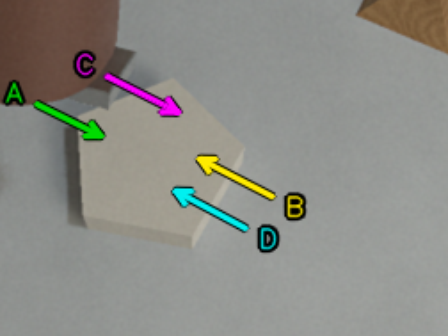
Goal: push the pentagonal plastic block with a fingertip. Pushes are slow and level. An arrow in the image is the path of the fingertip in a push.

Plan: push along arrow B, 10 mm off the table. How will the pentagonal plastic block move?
It slides, and turns counterclockwise by about 20° (seen from above).
